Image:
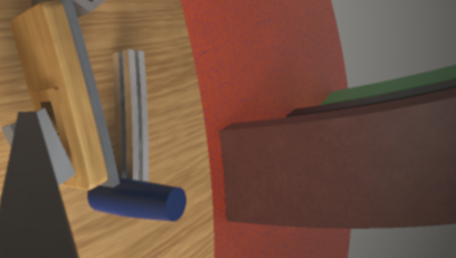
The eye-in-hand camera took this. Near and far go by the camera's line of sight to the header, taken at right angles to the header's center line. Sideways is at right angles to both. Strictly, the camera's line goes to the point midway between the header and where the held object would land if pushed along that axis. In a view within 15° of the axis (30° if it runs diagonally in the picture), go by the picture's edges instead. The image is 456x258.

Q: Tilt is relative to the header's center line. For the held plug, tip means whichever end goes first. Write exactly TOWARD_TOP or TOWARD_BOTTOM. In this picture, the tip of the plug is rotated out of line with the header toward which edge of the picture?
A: TOWARD_TOP
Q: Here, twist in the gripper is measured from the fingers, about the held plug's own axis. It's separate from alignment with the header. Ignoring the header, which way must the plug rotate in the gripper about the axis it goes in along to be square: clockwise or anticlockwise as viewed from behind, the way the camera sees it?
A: clockwise
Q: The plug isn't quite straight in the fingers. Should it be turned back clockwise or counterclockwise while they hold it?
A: It should be turned back clockwise, 27 degrees.
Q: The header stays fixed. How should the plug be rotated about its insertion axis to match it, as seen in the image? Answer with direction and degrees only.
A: clockwise 5 degrees
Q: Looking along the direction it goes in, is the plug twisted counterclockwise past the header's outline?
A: Yes.
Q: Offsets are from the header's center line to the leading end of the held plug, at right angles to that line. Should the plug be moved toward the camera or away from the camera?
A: away from the camera
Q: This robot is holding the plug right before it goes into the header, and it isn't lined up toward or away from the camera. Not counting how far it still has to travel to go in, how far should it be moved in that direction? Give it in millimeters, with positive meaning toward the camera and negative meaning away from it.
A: -7.8 mm
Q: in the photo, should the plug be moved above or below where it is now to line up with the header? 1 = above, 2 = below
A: 1
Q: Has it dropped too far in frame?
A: Yes
